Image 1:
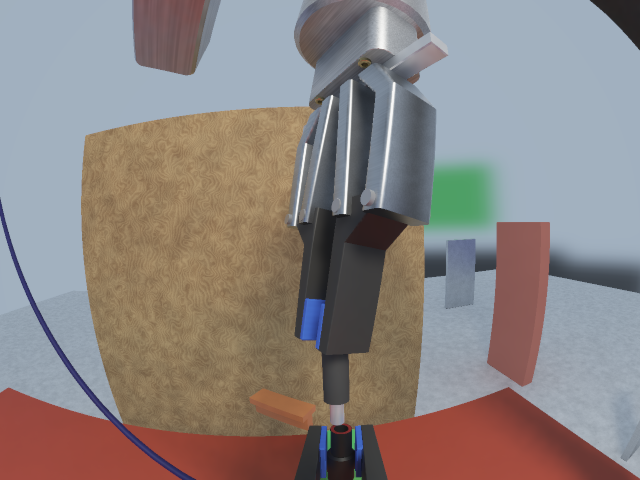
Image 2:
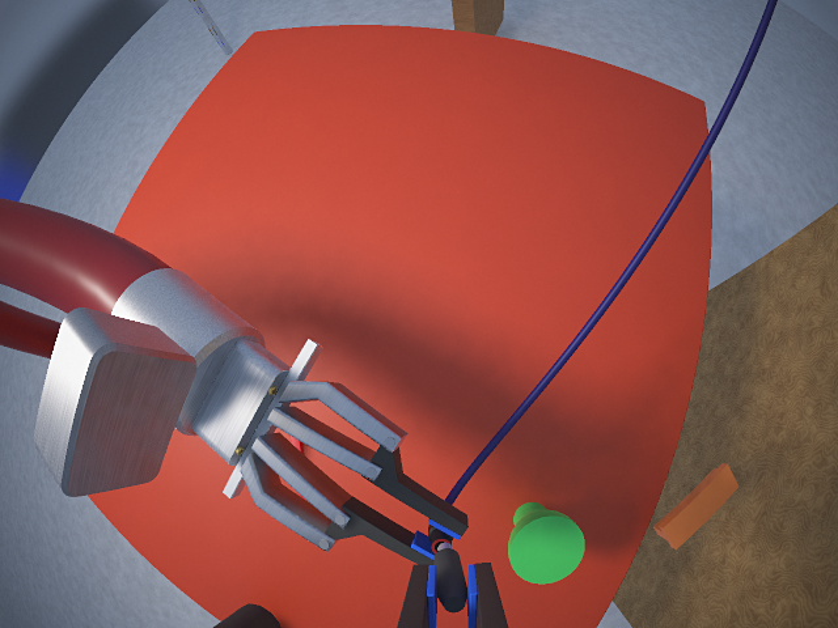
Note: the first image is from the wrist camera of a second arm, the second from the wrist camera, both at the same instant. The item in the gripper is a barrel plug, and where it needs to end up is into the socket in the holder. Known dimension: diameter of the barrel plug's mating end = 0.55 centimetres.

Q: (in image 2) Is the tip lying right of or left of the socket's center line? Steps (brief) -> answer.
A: Tip at (444, 547), socket at (441, 547)
Gap along the axis ≈ 2.2 mm
Pushed straight in, it lands at (444, 545)
Its miss has a component of 3.2 px right
Scale that way ≈ 2.45 px/mm
Offset = 3.2 / 2.45 = 1.3 mm
So: Right
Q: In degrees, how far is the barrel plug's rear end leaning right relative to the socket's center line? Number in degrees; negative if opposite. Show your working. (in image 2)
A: Tip at (444, 547)
30 mm back along its center line: (450, 583)
If it were straight, that would be at (446, 583)
The difference has a component of 3.9 px right
At about 3.04 px/mm, that's 3.9 / 3.04 = 1.3 mm
Its rear end leans asin(1.3 / 30) = 2° that way, so its tip points left
So: 2
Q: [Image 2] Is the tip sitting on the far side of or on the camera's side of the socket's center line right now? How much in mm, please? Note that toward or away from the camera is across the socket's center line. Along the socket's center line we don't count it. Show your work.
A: Image 2: tip at (444, 547), socket at (441, 547)
Image 1: tip at (337, 423), socket at (341, 428)
Let g be the gap along the axis, d the offset away from image 2's camera, and s the offset to the right in image 2
s ≈ 1.3 mm
In image 2 it looks 0.1 mm out along the axis: 0.43 g + 0.9 d - 0.01 s = 0.1
In image 1 it looks 2.2 mm out along the axis: 0.83 g + 0.31 d + 0.46 s = 2.2
Solving: g = 2.3 mm, d = -1.0 mm
So: 1.0 mm to the camera's side
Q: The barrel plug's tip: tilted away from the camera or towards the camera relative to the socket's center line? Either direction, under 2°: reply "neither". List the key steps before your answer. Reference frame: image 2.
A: Tip at (444, 547)
30 mm back along its center line: (450, 583)
If it were straight, that would be at (446, 583)
The difference has a component of 0.4 px away from the camera
At about 2.38 px/mm, that's 0.4 / 2.38 = 0.2 mm
Its rear end leans asin(0.2 / 30) = 0° that way
So: neither
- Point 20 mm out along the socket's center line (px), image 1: (341, 385)
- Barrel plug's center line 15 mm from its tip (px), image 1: (336, 390)
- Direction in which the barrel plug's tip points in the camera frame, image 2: [0.00, 0.18, 0.98]
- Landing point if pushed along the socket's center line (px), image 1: (337, 427)
